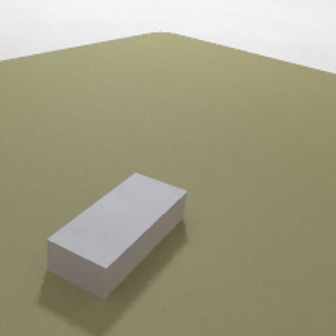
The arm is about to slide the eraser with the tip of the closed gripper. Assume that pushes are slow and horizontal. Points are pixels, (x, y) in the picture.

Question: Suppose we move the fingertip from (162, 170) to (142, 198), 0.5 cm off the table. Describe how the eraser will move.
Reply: It slides along with almost no turn.

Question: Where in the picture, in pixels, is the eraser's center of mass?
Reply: (121, 227)

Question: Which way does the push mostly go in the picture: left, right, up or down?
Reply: down
